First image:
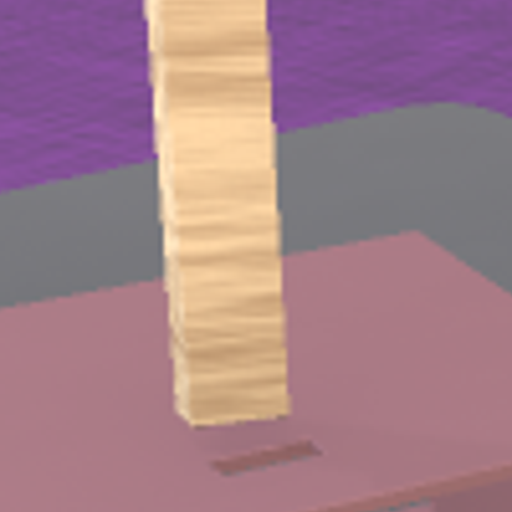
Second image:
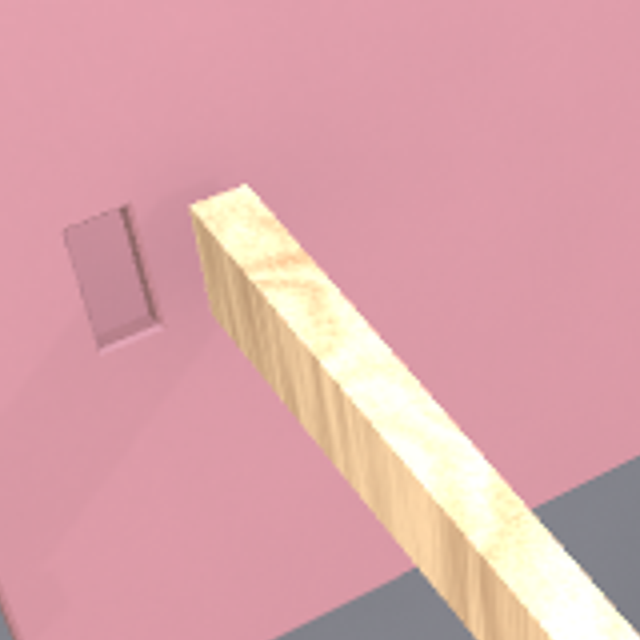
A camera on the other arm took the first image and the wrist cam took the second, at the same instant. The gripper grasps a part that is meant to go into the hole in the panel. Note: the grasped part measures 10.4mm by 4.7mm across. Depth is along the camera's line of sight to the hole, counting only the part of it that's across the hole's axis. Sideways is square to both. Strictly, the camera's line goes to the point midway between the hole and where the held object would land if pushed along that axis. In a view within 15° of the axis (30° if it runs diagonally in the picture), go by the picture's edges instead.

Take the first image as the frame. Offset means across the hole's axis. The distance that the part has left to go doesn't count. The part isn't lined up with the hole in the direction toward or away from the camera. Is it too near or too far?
Too far

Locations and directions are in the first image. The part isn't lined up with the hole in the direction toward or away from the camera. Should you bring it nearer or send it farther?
Nearer

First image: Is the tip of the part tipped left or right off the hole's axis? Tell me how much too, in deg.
Left, 6°

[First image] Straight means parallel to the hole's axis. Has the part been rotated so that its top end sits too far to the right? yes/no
yes

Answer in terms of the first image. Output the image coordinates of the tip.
(233, 415)

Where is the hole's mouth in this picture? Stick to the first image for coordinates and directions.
(267, 456)

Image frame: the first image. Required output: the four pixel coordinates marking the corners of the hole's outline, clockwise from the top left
(210, 460), (308, 438), (325, 452), (226, 474)

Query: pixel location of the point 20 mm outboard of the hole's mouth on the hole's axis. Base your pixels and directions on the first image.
(235, 279)

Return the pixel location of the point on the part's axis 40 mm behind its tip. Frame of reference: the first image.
(209, 52)

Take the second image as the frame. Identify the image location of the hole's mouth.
(115, 280)

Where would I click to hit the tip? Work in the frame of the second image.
(227, 249)

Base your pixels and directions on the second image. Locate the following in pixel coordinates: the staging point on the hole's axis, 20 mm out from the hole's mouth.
(249, 418)

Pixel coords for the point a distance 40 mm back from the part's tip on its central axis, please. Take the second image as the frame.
(510, 586)

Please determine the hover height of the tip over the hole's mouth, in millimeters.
2.1 mm

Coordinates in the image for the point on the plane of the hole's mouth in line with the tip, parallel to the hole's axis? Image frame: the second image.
(213, 235)

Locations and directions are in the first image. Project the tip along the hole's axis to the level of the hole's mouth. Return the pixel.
(236, 433)
